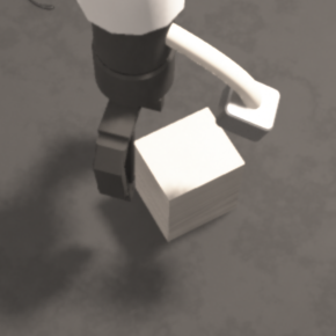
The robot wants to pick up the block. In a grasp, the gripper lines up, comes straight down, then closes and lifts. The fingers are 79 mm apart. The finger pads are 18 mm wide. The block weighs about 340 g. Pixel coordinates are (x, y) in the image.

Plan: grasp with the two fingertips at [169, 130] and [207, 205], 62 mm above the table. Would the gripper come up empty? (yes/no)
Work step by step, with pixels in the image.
Way in: clear.
The fingers overlap it by 24 mm from their tips.
Width at the pads: 62 mm
Once gripped, the pads press on it about 5° from head-on.
Weight: about 340 g
Center of mass: [187, 176], 0 mm horizontally from the middle of where it's gripped
The pads can hold that.
Answer: no
